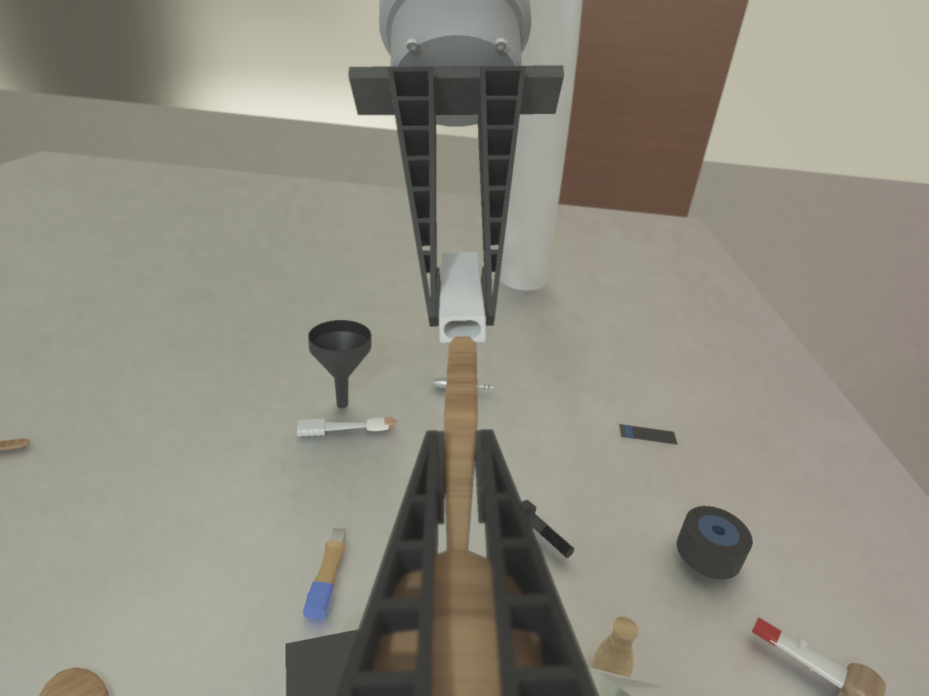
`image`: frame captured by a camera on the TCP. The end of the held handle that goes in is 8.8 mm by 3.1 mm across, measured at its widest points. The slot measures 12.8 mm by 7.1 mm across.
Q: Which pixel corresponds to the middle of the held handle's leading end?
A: x=462, y=338
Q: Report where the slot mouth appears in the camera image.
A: x=462, y=329
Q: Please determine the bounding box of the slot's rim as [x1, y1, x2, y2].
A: [443, 320, 480, 338]
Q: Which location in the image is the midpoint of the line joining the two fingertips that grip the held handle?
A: x=459, y=445
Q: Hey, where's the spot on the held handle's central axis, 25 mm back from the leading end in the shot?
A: x=461, y=380
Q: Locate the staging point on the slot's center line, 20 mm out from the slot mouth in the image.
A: x=463, y=359
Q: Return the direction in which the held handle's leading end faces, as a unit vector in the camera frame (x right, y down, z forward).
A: [0.00, -0.48, 0.88]
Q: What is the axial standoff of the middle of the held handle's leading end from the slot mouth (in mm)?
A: 12 mm
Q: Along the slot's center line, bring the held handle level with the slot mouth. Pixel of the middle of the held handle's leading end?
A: x=462, y=320
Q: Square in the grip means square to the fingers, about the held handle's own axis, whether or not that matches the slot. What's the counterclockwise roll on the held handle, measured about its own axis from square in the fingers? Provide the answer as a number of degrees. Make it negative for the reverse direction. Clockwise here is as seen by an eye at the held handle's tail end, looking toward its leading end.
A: 0
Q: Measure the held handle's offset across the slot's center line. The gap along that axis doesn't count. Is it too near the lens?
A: Yes
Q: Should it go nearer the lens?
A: No
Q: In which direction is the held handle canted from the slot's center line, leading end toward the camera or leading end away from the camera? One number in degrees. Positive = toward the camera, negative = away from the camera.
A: -1
